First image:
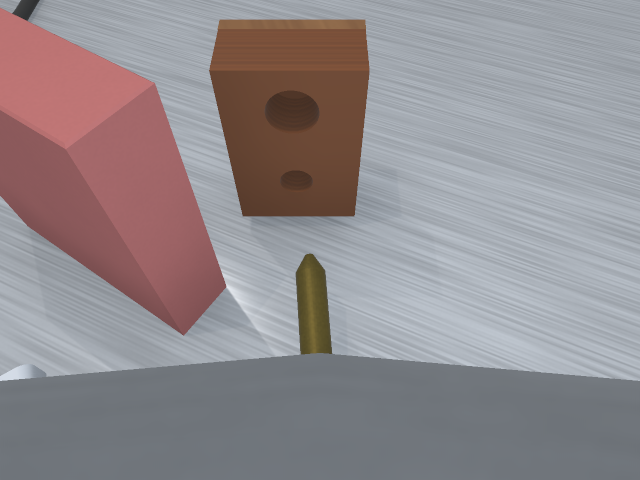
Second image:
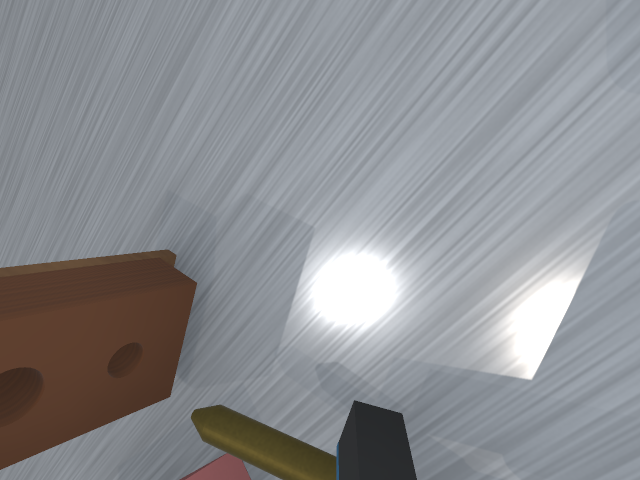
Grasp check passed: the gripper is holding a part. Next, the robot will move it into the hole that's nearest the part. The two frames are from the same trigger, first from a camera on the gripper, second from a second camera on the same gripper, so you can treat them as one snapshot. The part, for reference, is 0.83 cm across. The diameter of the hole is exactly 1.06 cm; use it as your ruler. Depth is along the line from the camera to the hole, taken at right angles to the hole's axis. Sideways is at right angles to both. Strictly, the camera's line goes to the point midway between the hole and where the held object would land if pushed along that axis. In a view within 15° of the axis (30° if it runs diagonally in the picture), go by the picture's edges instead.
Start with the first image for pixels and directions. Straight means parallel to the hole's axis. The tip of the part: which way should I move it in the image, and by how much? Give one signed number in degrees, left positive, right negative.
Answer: -5°

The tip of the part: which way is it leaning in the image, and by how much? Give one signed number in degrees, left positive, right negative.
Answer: 5°

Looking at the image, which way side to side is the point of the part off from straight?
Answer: Left

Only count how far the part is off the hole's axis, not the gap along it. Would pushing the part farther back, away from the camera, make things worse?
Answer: No

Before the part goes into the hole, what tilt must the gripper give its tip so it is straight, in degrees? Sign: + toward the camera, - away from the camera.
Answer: -15°

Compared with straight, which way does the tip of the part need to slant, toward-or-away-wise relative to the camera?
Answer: Away from the camera

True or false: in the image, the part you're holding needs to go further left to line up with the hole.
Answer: True

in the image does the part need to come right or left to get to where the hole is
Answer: left
